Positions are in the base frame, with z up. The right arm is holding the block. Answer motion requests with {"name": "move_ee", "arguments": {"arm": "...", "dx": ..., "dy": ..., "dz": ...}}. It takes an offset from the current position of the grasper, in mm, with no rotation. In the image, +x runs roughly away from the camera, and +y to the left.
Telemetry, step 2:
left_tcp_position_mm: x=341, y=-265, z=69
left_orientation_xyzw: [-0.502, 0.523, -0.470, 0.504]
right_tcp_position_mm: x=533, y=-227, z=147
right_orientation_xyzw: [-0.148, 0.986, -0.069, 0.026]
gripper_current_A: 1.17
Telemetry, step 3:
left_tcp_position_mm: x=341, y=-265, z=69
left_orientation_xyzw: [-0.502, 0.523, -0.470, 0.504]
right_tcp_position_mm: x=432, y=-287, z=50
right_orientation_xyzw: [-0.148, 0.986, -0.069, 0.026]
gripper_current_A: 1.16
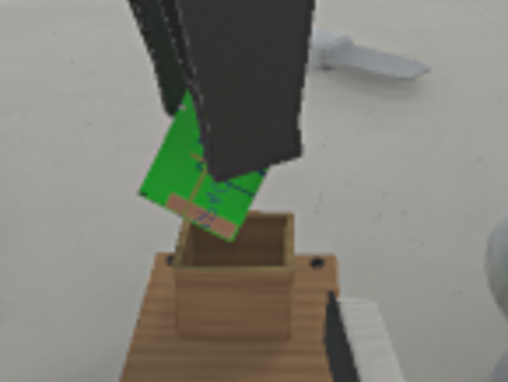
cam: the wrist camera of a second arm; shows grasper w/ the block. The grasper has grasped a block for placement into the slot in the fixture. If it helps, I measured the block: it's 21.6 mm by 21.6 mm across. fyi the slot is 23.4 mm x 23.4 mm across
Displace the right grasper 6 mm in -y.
{"name": "move_ee", "arguments": {"arm": "right", "dx": 0, "dy": -6, "dz": 0}}
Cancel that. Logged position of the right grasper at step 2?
x=533, y=-227, z=147
